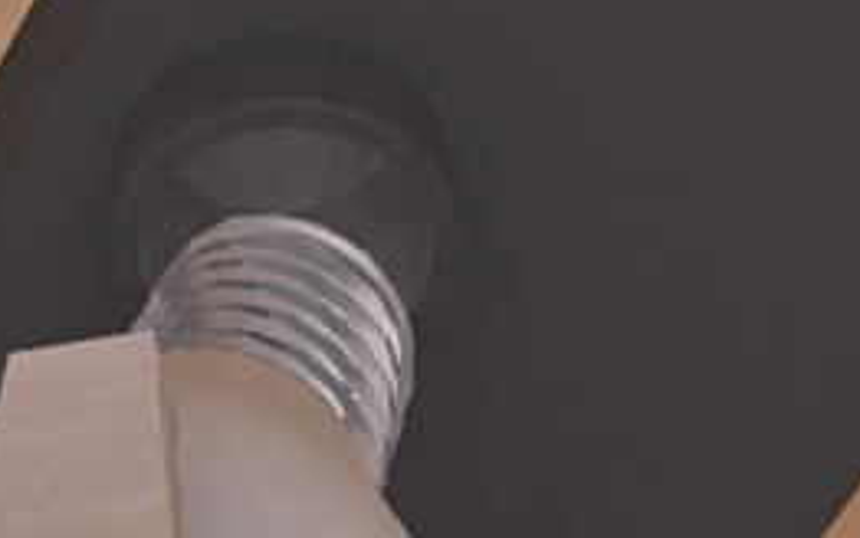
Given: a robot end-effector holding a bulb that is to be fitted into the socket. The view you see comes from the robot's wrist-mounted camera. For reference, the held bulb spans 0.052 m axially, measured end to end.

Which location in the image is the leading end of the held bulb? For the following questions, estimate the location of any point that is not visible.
(284, 332)
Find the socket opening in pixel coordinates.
(285, 252)
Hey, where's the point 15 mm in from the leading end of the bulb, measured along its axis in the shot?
(231, 468)
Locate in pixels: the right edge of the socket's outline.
(432, 245)
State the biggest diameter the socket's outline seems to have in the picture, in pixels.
292 px
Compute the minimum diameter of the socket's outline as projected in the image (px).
243 px
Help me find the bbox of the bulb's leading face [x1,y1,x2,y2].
[165, 218, 407, 444]
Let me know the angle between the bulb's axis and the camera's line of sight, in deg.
32°
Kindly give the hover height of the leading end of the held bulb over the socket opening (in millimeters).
3.5 mm
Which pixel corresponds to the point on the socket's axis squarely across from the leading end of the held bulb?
(288, 287)
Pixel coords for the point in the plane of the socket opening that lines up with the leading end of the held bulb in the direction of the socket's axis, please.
(282, 296)
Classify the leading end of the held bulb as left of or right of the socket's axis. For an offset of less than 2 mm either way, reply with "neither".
neither
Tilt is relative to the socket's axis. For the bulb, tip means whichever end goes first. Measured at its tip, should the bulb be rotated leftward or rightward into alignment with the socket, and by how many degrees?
Leftward, 13°
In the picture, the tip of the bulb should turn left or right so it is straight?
left
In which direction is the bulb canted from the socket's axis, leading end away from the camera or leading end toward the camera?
away
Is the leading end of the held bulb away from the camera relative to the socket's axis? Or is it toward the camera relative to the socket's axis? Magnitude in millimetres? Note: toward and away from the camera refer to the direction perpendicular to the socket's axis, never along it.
away, 3.3 mm
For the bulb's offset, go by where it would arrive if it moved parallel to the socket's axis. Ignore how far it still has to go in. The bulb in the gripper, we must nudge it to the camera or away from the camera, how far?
To the camera, 3.3 mm.
